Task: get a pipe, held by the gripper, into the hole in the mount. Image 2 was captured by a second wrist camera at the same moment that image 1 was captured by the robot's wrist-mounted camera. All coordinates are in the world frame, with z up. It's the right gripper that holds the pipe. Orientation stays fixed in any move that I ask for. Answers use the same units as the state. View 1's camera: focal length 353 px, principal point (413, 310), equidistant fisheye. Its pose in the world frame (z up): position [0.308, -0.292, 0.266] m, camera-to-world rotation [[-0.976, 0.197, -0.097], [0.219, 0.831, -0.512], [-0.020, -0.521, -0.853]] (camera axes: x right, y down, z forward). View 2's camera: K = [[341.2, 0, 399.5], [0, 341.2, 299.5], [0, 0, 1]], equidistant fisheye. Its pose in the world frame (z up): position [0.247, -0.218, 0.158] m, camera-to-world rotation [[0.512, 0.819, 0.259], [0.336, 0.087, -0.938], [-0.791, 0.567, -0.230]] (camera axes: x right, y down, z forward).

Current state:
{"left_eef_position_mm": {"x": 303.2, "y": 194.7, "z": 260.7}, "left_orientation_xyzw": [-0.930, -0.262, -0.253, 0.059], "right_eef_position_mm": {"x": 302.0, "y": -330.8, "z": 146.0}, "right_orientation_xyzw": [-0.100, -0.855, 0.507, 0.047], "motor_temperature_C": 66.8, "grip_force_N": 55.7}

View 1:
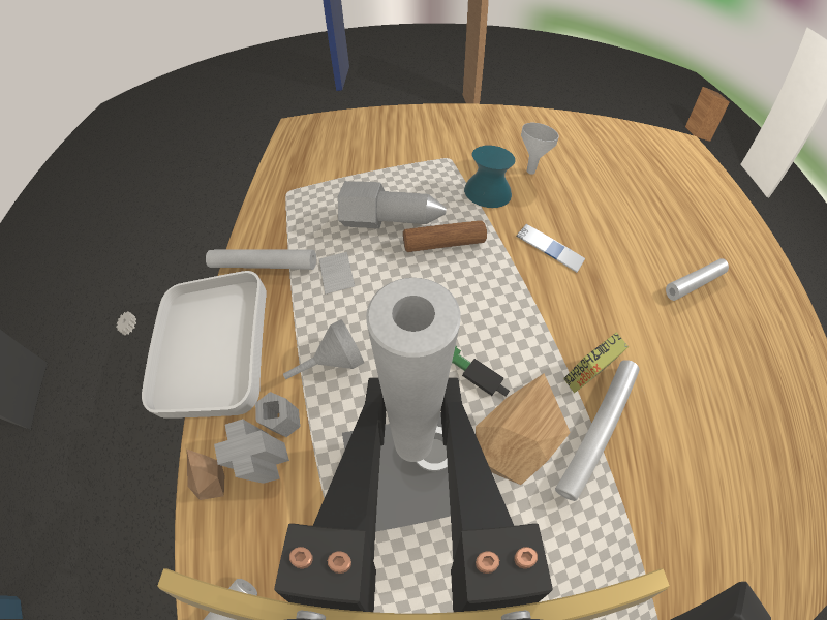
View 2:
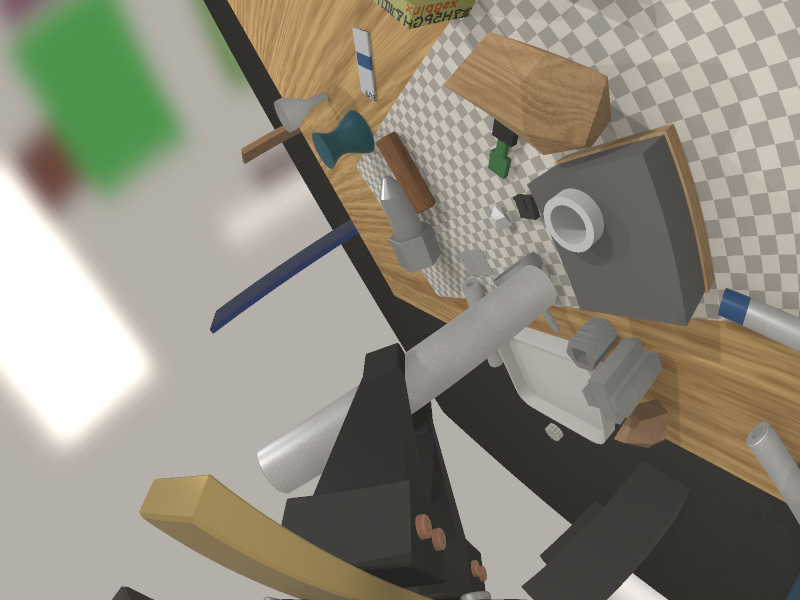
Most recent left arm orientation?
[-0.930, -0.262, -0.253, 0.059]
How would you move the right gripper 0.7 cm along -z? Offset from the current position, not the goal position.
{"x": 0.0, "y": 0.0, "z": -7.0}
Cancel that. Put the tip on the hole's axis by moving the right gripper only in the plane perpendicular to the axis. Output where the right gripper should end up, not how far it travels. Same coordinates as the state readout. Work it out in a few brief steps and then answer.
Now at {"x": 302.0, "y": -330.8, "z": 146.0}
Move by {"x": -12.5, "y": 0.3, "z": 0.0}
x: 302.0 - 12.5 = 289.5
y: -330.8 + 0.3 = -330.5
z: 146.0 + 0.0 = 146.0
Answer: {"x": 289.5, "y": -330.5, "z": 146.0}
